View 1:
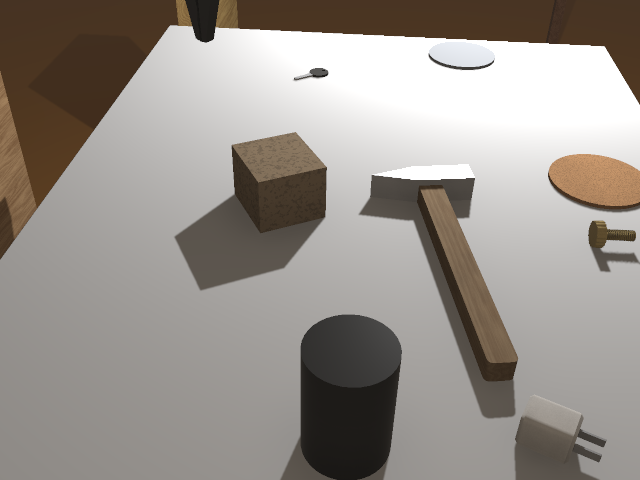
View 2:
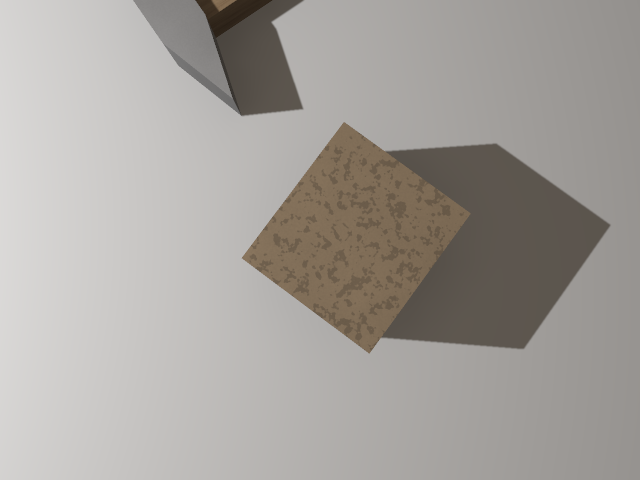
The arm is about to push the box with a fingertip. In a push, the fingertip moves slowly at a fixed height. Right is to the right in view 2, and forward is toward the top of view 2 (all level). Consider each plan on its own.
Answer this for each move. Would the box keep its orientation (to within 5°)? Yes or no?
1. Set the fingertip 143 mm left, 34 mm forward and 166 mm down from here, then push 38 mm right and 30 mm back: No
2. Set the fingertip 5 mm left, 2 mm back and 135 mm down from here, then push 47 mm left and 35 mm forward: No
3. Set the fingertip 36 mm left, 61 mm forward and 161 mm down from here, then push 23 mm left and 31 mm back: Yes
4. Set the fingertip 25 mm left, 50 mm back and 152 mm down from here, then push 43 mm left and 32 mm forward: No
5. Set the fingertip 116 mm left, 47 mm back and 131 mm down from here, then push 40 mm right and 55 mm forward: Yes
